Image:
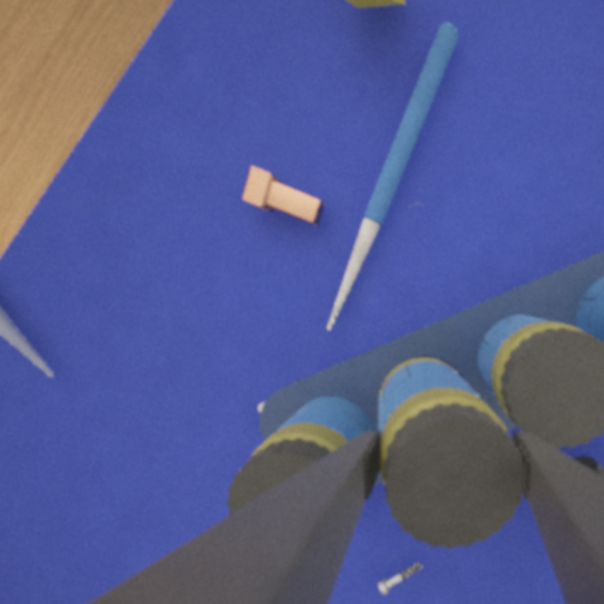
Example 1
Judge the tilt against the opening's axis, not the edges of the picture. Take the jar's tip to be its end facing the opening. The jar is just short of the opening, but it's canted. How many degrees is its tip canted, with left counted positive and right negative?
+7°
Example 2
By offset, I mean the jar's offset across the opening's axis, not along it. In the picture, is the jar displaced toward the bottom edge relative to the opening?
No
